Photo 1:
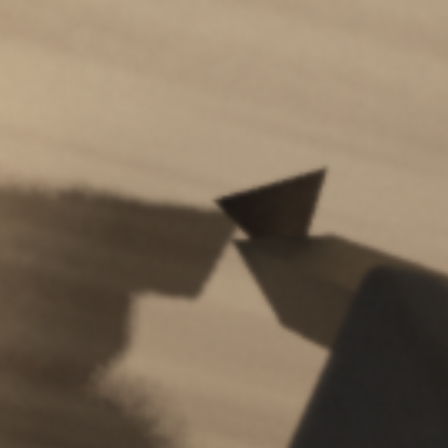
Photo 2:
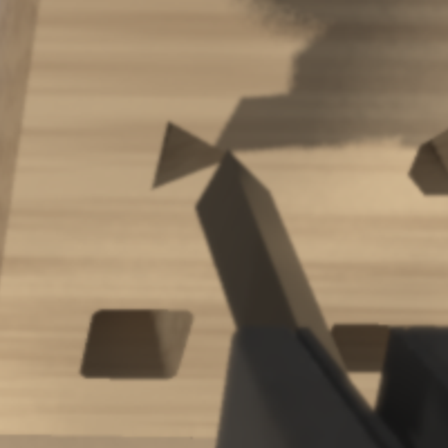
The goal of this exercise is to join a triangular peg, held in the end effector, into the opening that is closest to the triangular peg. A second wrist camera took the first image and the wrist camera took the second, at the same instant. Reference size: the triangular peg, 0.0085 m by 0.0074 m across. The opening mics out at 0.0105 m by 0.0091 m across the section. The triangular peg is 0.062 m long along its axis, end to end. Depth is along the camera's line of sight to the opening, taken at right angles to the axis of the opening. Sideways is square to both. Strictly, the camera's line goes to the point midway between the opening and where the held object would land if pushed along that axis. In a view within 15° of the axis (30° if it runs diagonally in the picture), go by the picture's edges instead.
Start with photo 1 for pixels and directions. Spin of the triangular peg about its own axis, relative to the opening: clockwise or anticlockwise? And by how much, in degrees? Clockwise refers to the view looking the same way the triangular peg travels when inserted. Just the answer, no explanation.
Clockwise, 13.2 degrees
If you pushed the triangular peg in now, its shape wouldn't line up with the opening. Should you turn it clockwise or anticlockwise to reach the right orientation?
Turn it anticlockwise.
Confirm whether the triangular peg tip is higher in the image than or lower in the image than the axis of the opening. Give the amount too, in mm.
Lower, 4 mm
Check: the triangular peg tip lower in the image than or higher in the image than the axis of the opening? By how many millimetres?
Lower, 4 mm
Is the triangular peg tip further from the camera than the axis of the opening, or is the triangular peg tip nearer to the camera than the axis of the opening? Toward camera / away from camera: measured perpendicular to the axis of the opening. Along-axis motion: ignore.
Nearer
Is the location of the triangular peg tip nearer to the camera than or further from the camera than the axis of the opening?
Nearer
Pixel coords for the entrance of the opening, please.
[278, 216]
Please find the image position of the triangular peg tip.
[279, 265]
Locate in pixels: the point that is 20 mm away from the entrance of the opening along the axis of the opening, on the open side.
[379, 252]
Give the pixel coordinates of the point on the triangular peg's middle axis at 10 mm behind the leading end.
[329, 287]
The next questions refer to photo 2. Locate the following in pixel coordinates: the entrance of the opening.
[184, 156]
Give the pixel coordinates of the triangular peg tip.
[229, 179]
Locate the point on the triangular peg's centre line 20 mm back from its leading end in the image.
[276, 301]
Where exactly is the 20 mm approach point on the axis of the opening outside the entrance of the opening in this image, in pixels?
[223, 267]
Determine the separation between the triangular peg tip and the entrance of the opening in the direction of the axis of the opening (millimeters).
9 mm
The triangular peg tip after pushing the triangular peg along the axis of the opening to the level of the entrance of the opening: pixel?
[211, 133]
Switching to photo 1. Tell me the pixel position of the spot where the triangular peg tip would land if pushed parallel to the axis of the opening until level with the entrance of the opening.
[239, 249]
